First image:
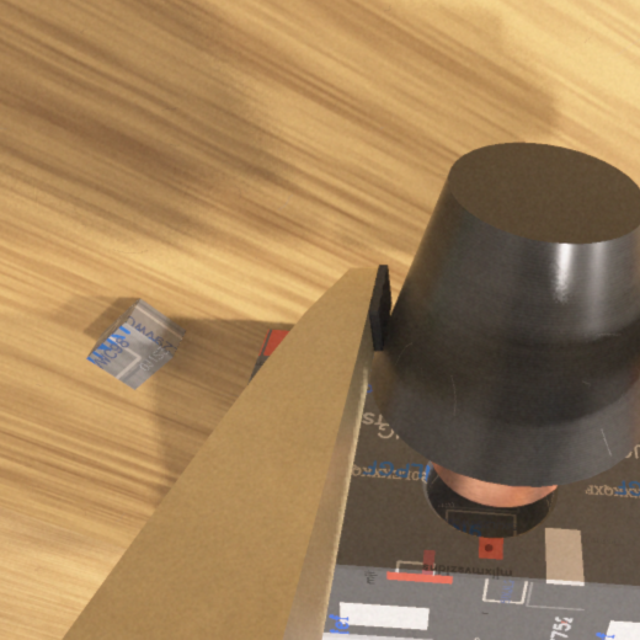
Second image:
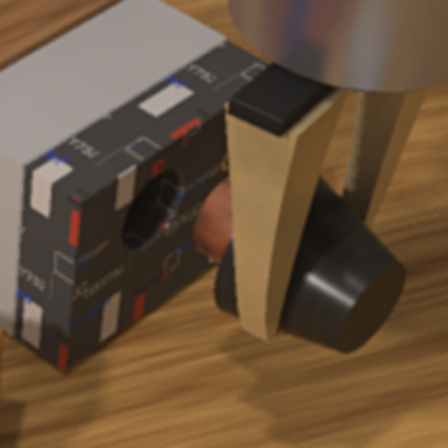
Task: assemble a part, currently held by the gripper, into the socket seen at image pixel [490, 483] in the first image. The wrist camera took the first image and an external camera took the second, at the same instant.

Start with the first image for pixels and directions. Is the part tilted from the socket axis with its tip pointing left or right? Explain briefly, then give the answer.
Tip at (498, 454)
50 mm back along its center line: (533, 269)
If it were straight, that would be at (525, 268)
The difference has a component of 7.2 px right
At about 5.34 px/mm, that's 7.2 / 5.34 = 1.3 mm
Its tail end leans asin(1.3 / 50) = 1° that way, so its tip points left
Answer: left
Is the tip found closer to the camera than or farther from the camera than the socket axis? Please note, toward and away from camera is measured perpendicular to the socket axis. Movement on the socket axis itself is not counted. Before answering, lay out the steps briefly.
The first image: tip at (498, 454), socket at (490, 483)
The second image: tip at (220, 211), socket at (153, 210)
Let g be the gap along the axis, d the offset away from the first image's camera, and s the offset to the right in the first image
s ≈ 0.7 mm
In the first image it looks 6.5 mm out along the axis: 0.67 g + 0.74 d = 6.5
In the second image it looks -12.5 mm across the axis (down is positive): 0.76 d + 0.65 s = -12.5
Solving: g = 28.5 mm, d = -17.0 mm
Answer: closer
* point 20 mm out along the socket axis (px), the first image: (498, 428)
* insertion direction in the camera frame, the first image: [-0.12, 0.80, 0.59]
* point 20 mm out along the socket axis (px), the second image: (194, 237)
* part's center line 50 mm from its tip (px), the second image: (331, 283)
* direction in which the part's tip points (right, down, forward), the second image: [-0.69, -0.56, 0.46]
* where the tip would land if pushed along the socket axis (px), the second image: (159, 173)
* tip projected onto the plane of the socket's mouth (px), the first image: (485, 536)
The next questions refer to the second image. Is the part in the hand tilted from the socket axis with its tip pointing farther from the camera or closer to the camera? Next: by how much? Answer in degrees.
farther, 1°
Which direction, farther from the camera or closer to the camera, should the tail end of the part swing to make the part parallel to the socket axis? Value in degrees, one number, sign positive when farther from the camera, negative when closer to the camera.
1
